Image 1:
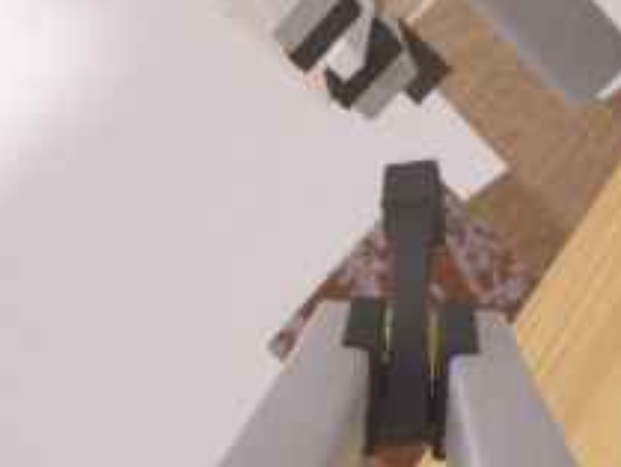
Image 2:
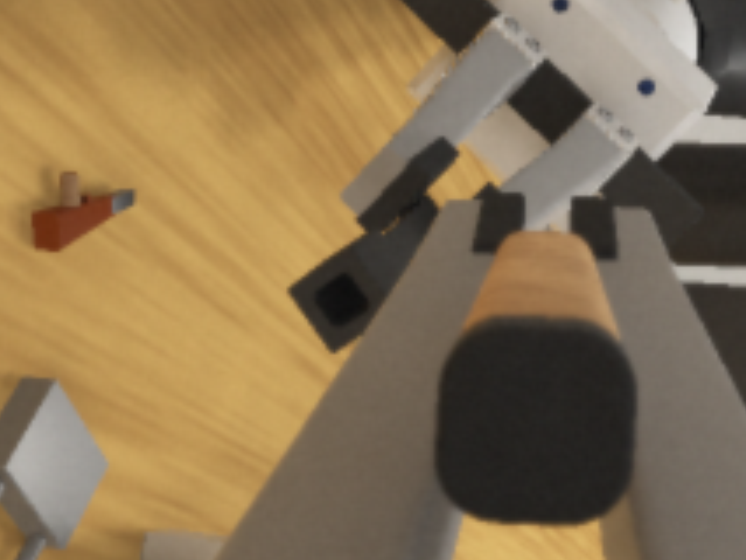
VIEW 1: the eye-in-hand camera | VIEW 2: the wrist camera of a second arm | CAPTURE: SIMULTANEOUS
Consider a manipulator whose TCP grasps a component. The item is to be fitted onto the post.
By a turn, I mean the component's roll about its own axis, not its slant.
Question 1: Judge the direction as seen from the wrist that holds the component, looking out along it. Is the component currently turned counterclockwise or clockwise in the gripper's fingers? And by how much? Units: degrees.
Counterclockwise, 12.1°

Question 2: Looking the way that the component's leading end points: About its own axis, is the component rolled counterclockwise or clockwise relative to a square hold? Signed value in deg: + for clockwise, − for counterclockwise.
-12.1

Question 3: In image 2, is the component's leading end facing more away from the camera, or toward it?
Toward
